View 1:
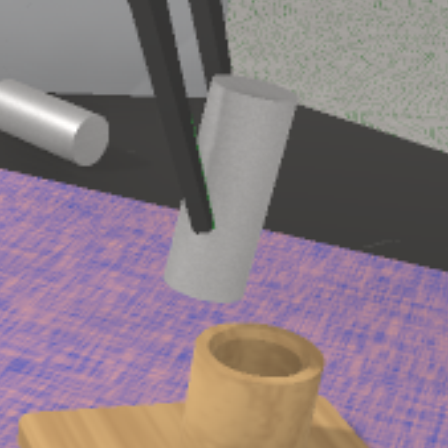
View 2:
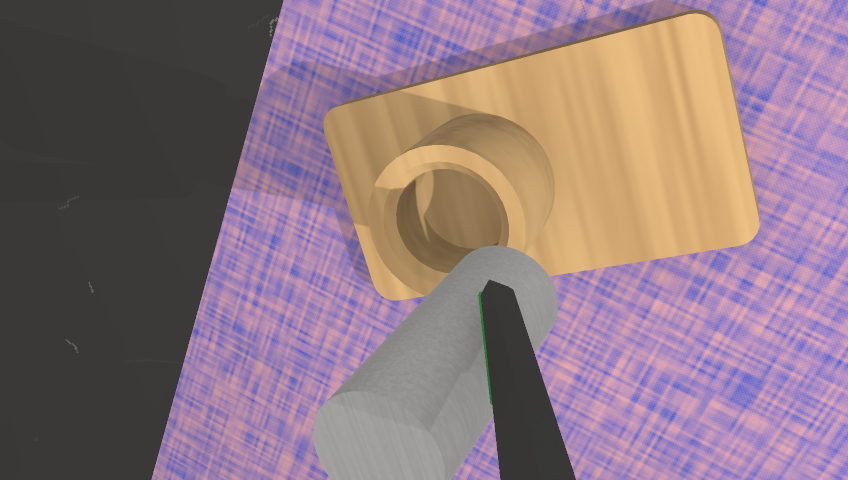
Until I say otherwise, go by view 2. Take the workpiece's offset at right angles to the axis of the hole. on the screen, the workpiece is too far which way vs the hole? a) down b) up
a
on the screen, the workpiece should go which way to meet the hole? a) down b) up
b
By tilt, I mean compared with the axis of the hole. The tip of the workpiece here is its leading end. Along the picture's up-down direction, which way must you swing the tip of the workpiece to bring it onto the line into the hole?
Downward
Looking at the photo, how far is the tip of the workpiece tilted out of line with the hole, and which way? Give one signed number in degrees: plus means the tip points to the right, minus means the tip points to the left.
6°
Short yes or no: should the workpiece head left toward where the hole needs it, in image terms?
Yes
